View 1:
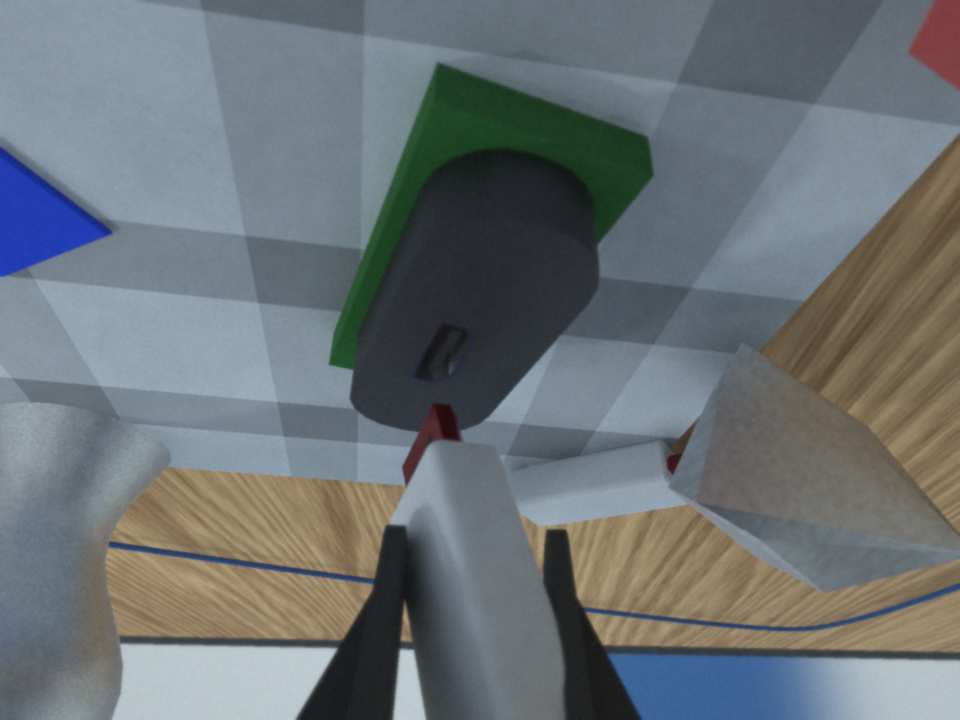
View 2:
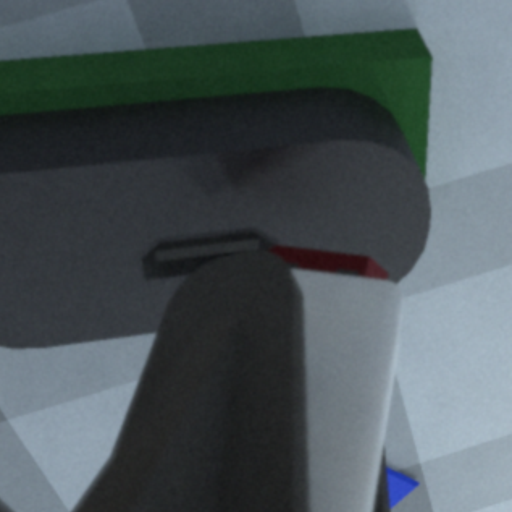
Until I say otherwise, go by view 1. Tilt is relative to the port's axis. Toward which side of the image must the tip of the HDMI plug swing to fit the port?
Right
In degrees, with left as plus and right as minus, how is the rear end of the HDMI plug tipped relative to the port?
-14°
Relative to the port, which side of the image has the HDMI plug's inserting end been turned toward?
Left
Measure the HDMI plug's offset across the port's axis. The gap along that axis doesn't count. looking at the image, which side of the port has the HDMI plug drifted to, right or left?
left
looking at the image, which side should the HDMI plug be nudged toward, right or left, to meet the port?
right
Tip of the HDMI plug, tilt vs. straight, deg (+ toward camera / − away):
-17°
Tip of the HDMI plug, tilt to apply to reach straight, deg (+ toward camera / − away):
17°
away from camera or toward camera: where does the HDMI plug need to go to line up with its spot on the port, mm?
toward camera, 11.2 mm
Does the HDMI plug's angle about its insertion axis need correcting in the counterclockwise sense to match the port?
Yes.
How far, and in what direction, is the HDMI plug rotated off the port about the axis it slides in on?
4 degrees clockwise
